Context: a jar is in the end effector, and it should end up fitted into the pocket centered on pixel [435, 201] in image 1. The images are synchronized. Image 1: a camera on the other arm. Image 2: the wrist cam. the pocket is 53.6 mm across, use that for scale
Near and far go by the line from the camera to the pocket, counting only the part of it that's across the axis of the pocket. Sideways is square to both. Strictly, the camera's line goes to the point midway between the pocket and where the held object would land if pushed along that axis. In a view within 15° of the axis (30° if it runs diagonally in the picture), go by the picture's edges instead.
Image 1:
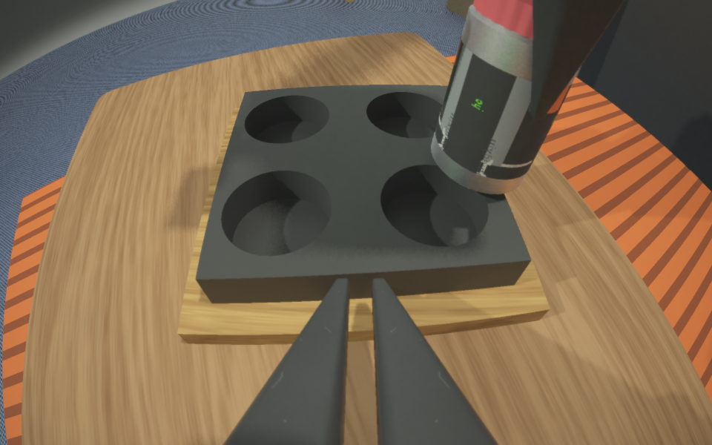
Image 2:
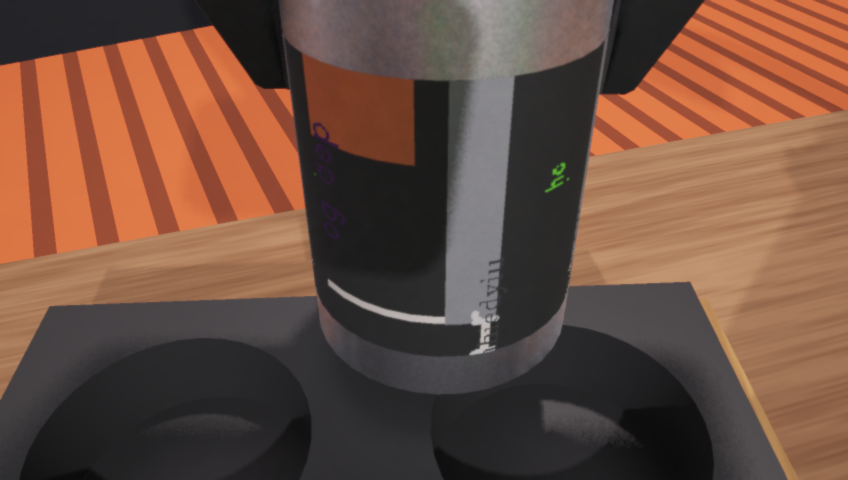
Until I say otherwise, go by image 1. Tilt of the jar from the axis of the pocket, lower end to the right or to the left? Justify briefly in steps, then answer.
Lower end at (477, 160)
50 mm back along its center line: (509, 80)
If it were straight, that would be at (501, 78)
The difference has a component of 8.4 px to the right
At about 2.2 px/mm, that's 8.4 / 2.2 = 3.8 mm
Its rear end leans asin(3.8 / 50) = 4° that way, so its lower end points to the left
=> Left
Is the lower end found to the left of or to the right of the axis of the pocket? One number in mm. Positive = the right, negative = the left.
14.7
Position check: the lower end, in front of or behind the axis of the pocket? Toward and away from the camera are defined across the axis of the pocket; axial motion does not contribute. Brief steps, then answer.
Image 1: lower end at (477, 160), pocket at (435, 201)
Image 2: lower end at (440, 307), pocket at (568, 427)
Let g be the gap along the axis, d the offset away from image 1's camera, and s the offset to the right in image 1
s ≈ 14.7 mm
In image 1 it looks 26.9 mm out along the axis: 0.7 g + 0.71 d - 0.04 s = 26.9
In image 2 it looks -31.9 mm across the axis (right is positive): -1.0 d + 0.07 s = -31.9
Solving: g = 5.9 mm, d = 32.9 mm
=> Behind
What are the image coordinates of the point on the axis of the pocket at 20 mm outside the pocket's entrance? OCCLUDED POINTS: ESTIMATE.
(443, 171)
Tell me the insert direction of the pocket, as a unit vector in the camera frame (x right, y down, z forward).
[-0.02, 0.62, 0.78]
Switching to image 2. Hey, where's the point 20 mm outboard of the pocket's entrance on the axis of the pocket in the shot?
(583, 361)
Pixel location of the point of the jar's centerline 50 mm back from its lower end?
(443, 93)
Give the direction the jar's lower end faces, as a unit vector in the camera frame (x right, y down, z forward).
[0.00, 0.81, 0.59]
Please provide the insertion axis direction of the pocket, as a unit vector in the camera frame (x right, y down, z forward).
[0.01, 0.76, 0.65]
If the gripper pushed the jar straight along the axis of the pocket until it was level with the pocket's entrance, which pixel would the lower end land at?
(440, 325)
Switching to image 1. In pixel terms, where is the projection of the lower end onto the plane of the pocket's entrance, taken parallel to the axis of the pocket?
(474, 168)
